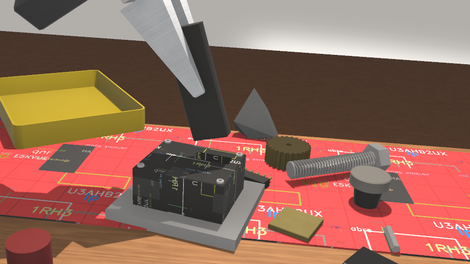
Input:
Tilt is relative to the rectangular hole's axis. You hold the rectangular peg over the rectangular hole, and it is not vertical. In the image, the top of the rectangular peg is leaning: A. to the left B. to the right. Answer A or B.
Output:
A

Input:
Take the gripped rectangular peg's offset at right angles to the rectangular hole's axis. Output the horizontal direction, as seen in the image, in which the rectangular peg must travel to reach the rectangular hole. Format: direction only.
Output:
right

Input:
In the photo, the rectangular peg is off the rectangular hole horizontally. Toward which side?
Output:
The left side

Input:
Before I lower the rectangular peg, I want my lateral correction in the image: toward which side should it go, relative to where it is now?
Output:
The right.

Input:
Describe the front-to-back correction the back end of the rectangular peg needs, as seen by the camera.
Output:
Leaning toward the camera

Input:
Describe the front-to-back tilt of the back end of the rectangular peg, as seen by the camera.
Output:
Leaning away from the camera

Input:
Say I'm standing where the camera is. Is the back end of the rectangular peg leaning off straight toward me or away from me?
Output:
Away
